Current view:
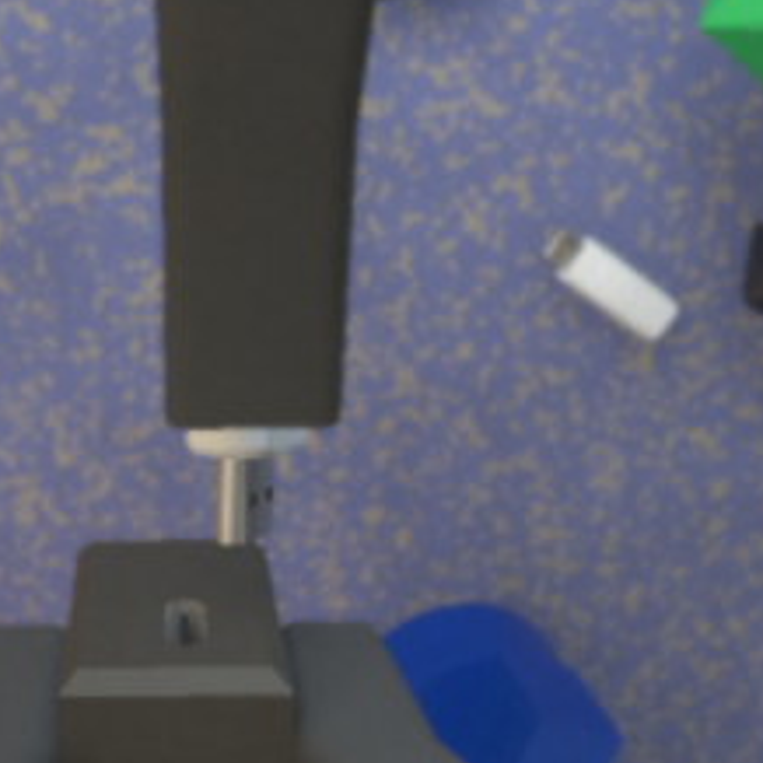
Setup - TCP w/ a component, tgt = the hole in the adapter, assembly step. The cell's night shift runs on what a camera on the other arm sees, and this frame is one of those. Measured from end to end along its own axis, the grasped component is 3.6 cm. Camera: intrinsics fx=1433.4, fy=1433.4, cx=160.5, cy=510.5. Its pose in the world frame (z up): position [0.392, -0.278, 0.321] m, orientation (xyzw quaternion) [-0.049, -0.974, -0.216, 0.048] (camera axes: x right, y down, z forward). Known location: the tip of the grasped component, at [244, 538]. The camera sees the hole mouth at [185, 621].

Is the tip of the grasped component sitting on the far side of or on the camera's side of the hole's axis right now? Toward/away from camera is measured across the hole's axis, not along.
camera's side
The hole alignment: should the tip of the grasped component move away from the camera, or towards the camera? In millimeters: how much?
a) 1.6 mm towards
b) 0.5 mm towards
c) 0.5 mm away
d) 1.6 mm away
d
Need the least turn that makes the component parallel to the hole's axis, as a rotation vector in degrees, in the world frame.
[-9, 0, 2]
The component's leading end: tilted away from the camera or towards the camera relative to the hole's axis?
towards
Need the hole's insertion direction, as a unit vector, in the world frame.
[0.08, 0.99, 0.10]
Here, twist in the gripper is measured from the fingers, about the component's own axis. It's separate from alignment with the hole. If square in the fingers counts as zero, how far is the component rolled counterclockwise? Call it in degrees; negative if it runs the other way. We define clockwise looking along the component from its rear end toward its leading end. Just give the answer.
-24
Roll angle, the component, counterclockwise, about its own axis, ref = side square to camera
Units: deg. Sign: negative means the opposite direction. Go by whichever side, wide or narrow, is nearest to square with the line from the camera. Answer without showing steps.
-20
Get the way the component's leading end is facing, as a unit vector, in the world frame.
[0.12, 0.96, 0.25]
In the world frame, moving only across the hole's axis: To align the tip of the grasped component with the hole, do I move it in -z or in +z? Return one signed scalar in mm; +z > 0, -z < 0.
-2.3
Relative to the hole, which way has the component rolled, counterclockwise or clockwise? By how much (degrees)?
24 deg clockwise
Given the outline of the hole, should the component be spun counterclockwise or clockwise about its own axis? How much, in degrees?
24 deg counterclockwise
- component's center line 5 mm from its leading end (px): [246, 474]
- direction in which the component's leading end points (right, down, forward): [-0.02, 0.99, 0.17]
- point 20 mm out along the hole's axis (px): [184, 378]
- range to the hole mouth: 11.5 cm
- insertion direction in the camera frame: [0.01, 0.95, 0.32]
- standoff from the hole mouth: 7.7 mm
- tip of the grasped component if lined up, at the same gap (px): [185, 531]
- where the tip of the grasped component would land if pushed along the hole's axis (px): [243, 630]
